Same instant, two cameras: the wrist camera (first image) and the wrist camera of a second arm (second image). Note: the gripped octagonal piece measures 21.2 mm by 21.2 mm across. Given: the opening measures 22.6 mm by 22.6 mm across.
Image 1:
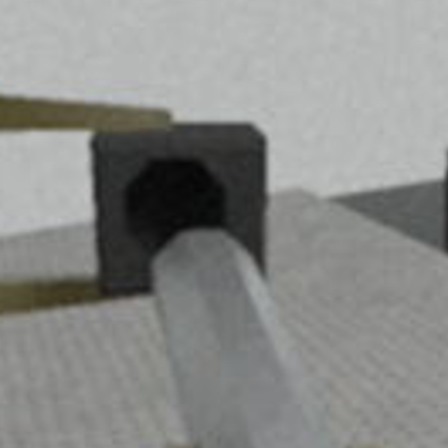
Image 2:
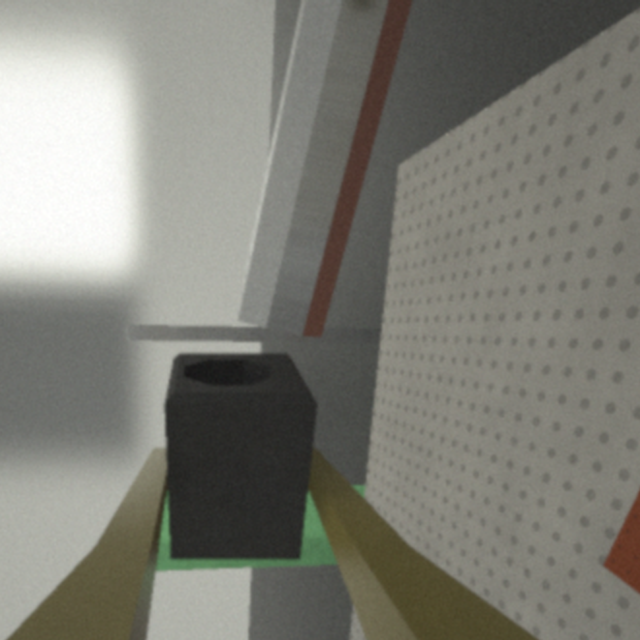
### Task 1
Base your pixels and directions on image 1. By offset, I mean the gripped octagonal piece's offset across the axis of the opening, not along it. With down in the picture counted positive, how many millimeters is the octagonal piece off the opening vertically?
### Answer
12.5 mm
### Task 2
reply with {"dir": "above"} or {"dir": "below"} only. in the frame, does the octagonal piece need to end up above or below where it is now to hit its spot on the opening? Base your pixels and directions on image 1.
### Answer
{"dir": "above"}
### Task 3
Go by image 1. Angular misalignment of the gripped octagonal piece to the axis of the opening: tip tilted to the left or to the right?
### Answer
Left
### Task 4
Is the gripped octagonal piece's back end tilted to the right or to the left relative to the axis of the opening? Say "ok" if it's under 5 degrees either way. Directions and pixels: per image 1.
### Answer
Right
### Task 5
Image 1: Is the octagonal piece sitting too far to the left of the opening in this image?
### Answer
No
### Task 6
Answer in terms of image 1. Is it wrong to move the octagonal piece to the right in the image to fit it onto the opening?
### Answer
Yes
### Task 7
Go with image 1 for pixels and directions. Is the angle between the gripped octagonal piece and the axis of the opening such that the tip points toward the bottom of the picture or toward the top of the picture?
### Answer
Up
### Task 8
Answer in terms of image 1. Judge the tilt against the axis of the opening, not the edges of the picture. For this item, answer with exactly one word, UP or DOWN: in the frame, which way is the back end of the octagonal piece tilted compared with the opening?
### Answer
DOWN
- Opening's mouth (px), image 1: (175, 211)
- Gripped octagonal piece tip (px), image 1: (201, 277)
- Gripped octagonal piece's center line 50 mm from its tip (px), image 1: (245, 401)
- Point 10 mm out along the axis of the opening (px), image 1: (176, 219)
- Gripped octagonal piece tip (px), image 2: (277, 327)
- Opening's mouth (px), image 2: (228, 371)
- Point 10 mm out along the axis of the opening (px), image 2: (229, 331)
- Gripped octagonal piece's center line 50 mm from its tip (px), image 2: (331, 98)
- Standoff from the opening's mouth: 9.9 mm
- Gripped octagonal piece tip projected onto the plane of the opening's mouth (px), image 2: (274, 365)
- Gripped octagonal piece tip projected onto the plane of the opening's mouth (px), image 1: (200, 267)
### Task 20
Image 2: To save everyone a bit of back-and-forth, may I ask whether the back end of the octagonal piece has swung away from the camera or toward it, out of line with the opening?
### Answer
Away
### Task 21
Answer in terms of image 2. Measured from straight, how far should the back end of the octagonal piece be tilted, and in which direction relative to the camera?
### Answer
7.9°, toward the camera
